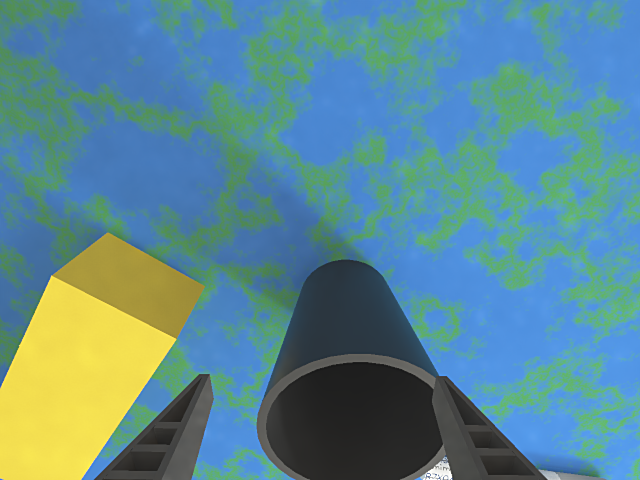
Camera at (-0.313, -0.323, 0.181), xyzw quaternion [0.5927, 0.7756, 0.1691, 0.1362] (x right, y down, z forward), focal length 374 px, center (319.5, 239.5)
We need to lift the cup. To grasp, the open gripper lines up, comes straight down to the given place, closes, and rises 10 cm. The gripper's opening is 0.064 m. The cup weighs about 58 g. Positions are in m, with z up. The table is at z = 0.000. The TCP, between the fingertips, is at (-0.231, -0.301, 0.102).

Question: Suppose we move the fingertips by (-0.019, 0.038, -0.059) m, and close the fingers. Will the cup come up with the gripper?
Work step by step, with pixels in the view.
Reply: Open fingertips: (345, 263) and (498, 264)
Their height above the table: 0.042 m
Way in: a finger hits the cup at (351, 355).
Answer: No

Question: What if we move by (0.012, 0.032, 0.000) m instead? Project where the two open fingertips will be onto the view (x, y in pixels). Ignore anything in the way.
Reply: (310, 434) and (517, 436)

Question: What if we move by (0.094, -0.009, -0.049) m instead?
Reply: (194, 439) and (319, 440)

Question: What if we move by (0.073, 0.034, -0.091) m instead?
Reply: (291, 365) and (398, 366)

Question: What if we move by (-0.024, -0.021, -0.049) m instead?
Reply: (201, 227) and (371, 228)
